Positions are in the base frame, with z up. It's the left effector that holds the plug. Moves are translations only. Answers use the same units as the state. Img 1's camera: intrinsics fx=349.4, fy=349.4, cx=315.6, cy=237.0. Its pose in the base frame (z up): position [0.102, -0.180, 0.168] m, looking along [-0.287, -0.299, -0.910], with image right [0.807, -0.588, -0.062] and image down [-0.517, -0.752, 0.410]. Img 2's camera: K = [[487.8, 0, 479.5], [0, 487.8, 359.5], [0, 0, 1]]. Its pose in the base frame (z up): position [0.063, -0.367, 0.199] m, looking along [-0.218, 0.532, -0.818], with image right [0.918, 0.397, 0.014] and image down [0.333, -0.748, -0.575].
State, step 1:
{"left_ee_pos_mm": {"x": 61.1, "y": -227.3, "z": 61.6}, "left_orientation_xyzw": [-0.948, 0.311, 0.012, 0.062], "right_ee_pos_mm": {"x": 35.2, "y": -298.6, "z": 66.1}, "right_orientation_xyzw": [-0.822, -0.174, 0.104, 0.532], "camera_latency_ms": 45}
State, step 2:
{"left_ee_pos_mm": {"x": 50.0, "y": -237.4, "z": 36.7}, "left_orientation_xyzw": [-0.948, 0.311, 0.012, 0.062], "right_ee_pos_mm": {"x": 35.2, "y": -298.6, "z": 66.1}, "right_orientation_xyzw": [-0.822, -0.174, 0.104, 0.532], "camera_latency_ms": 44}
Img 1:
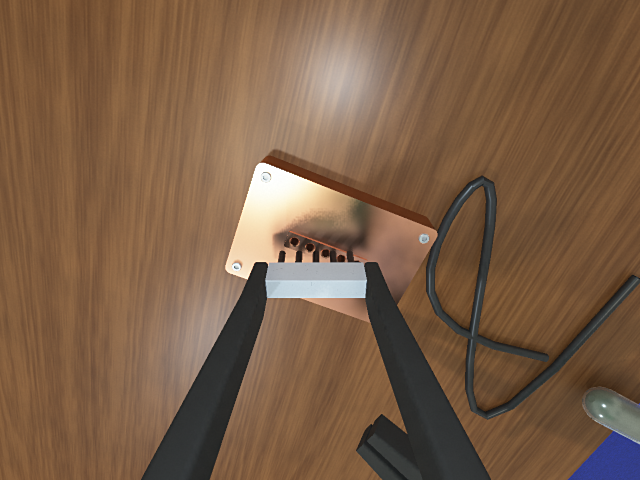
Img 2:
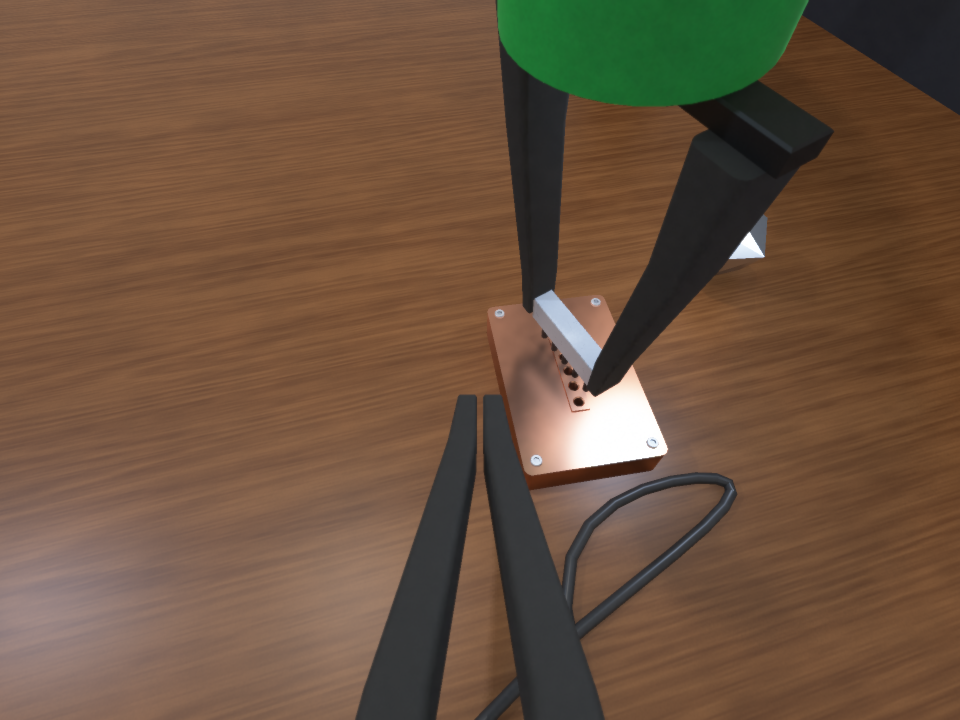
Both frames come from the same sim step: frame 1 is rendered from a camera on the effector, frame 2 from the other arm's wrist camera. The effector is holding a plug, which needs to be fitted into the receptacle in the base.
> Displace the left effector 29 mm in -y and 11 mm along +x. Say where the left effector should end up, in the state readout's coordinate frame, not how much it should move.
{"x": 61.0, "y": -266.4, "z": 36.7}

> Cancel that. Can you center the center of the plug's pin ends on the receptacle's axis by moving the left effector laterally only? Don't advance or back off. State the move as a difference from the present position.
{"x": 3.2, "y": -3.3, "z": 0.0}
